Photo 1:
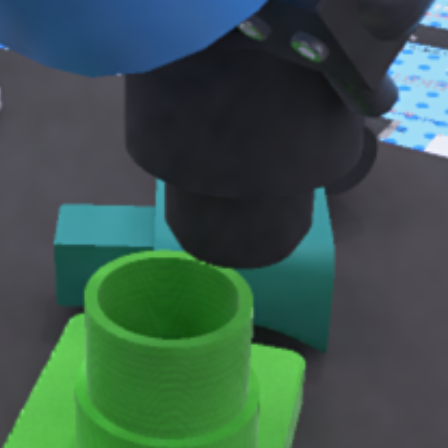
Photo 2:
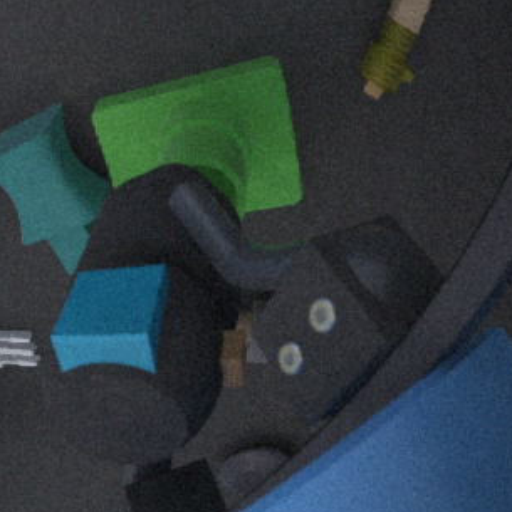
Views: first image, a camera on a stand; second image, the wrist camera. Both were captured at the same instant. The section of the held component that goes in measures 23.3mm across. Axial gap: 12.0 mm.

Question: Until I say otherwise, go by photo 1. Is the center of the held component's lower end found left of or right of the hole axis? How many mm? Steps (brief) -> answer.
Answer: Tip at (236,236), hole at (167,296)
Gap along the axis ≈ 12.0 mm
Pushed straight in, it lands at (233,296)
Its miss has a component of 65.6 px right
Scale that way ≈ 6.1 px/mm
Offset = 65.6 / 6.1 = 10.8 mm
Answer: 10.8 mm right
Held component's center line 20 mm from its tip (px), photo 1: (241,127)
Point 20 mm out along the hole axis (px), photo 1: (169,194)
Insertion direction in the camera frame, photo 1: [0.08, 0.87, 0.48]
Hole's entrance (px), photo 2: (198,203)
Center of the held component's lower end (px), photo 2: (176,196)
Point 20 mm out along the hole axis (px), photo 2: (192,248)
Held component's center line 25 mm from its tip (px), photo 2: (163,259)
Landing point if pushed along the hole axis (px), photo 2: (180,172)
